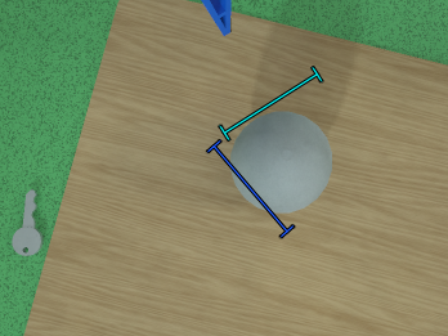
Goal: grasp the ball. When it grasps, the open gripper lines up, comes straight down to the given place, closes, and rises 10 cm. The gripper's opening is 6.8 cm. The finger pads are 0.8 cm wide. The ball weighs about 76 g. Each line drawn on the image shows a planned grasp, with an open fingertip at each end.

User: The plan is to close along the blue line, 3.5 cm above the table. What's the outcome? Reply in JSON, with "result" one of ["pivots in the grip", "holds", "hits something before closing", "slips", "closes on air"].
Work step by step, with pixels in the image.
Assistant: Open fingertips: [214, 146] and [287, 231]
Way in: clear.
The fingers overlap it by 1.8 cm from their tips.
They meet a corner or a slope.
That's too steep for friction to hold.
Answer: {"result": "slips"}
